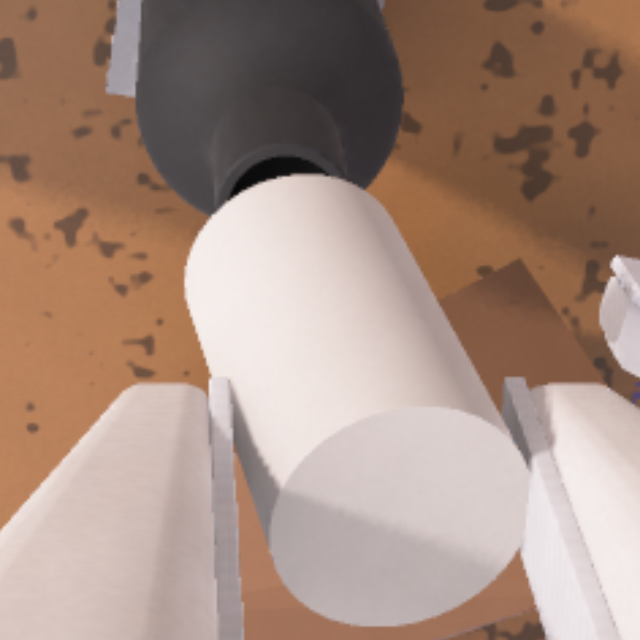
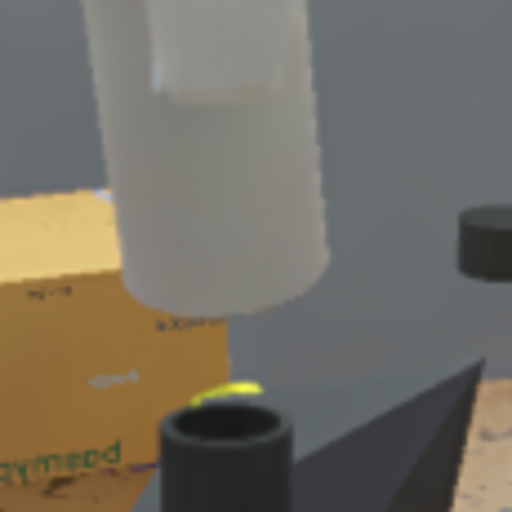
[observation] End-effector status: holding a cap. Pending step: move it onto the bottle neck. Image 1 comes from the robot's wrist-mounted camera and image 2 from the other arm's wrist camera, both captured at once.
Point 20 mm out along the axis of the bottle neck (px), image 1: [299, 320]

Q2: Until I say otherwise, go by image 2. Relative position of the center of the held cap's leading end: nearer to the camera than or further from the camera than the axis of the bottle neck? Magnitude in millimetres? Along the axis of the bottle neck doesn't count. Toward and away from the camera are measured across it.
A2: 0 mm
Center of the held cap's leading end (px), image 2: [225, 270]

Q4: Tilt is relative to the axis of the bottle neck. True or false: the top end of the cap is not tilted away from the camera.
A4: True

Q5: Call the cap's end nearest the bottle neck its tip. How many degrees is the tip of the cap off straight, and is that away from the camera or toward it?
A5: 11.0°, away from the camera

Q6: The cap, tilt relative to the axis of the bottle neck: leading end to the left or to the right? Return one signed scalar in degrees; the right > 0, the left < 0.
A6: 4.9
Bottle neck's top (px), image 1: [284, 209]
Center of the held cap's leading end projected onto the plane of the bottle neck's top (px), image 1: [284, 207]
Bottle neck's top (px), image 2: [225, 422]
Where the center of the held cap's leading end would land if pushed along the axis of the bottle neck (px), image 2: [227, 422]
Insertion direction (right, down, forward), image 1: [0.00, -0.35, 0.94]
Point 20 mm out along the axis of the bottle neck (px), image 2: [221, 169]
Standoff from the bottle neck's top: 12 mm
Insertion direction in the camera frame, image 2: [0.02, 0.95, 0.31]
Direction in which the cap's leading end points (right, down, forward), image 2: [0.10, 0.87, 0.49]
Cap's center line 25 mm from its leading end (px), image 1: [387, 486]
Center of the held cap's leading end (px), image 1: [293, 271]

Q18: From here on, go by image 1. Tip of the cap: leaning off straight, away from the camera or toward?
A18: Toward

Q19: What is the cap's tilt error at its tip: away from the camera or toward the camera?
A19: The tip is off by 8.7° toward the camera.
